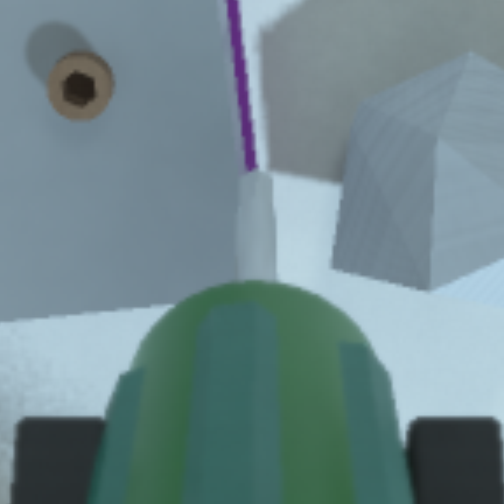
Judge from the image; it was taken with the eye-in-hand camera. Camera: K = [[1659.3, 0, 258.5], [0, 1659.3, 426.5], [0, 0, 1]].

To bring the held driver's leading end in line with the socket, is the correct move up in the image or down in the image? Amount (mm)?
6.5 mm up
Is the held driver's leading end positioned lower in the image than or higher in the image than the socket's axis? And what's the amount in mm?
6.5 mm lower
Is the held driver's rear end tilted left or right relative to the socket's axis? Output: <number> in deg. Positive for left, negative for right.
-1
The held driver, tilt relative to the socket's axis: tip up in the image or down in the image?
up
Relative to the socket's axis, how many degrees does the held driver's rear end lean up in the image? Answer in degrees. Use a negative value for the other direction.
-3
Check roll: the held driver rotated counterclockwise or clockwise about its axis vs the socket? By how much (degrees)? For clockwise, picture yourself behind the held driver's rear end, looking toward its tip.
7° clockwise
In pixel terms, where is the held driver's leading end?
(256, 185)
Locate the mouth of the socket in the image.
(78, 89)
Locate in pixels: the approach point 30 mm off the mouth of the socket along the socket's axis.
(43, 150)
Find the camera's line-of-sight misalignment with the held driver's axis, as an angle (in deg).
17
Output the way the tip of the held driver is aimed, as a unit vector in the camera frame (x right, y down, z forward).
[0.00, -0.43, 0.90]
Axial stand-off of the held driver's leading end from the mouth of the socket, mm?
Unclear when looking along the axis: about 2 to 22 mm. A side view would help.
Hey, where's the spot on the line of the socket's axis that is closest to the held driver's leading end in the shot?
(59, 122)
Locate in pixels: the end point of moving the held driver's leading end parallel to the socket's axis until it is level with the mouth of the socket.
(258, 147)
